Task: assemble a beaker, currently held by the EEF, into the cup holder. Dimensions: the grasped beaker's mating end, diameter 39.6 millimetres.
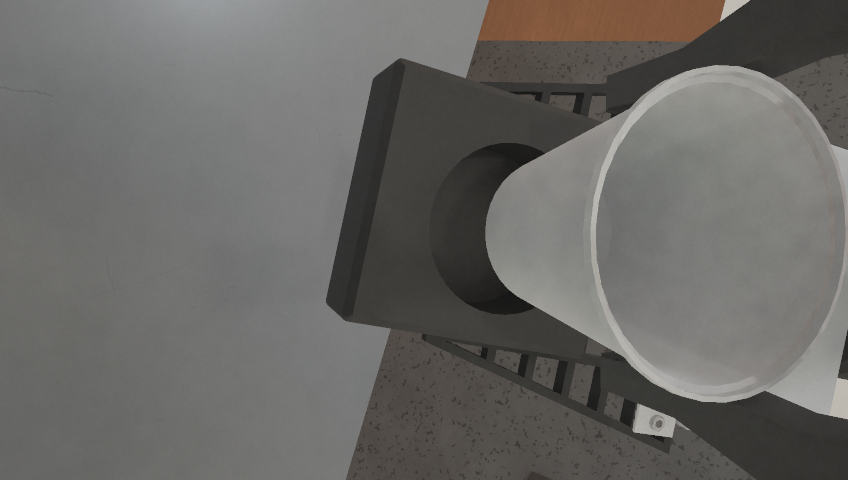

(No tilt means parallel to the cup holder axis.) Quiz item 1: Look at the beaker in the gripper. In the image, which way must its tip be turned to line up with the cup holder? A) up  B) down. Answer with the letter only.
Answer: A
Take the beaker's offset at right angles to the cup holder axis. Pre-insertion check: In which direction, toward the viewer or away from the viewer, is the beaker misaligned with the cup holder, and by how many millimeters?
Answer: Away from the viewer, 3.0 mm
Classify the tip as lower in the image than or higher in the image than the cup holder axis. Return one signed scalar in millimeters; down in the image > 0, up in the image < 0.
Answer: -0.3
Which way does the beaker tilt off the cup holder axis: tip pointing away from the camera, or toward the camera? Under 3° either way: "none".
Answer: none
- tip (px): (551, 232)
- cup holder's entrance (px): (510, 229)
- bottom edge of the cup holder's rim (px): (501, 314)
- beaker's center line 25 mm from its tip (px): (609, 233)
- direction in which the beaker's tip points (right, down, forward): [-0.35, -0.02, 0.94]
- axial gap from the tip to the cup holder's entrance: 18.4 mm
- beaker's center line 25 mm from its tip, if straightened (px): (607, 237)
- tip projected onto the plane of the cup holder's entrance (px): (519, 229)
